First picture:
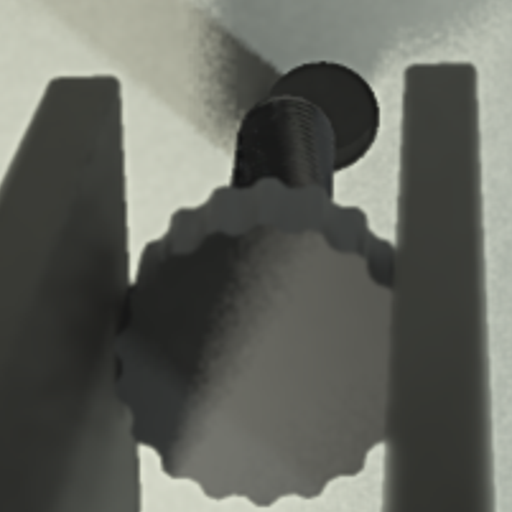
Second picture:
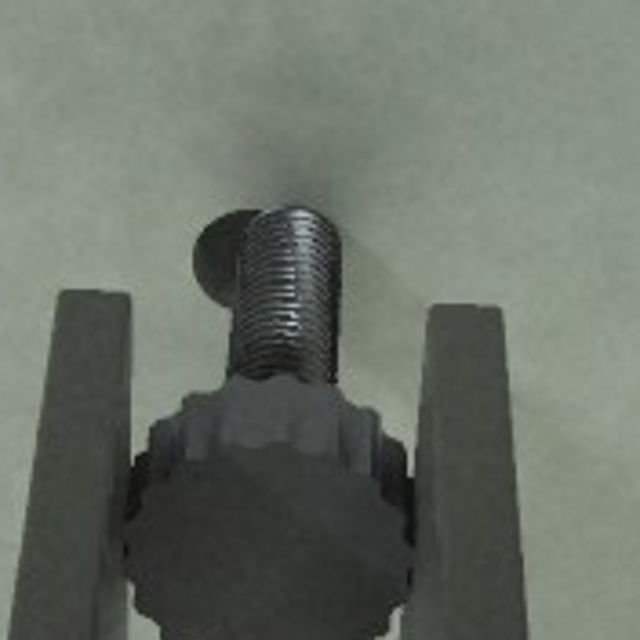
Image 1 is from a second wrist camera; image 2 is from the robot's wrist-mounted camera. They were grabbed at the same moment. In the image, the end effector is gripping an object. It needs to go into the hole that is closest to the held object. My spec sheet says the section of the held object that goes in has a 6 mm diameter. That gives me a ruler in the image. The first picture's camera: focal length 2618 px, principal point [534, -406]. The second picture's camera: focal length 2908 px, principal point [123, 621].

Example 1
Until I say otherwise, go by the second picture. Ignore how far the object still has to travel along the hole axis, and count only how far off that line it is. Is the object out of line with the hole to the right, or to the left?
right

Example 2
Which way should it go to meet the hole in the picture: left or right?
Left

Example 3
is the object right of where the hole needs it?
yes

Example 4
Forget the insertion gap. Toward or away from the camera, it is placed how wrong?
Too much toward the camera
